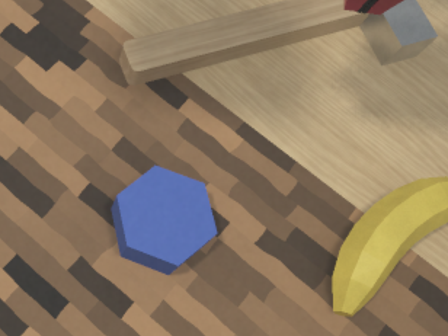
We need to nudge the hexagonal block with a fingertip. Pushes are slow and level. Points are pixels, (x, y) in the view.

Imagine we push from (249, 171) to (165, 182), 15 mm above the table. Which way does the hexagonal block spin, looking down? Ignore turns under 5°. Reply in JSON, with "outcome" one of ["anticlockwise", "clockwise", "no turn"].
{"outcome": "anticlockwise"}
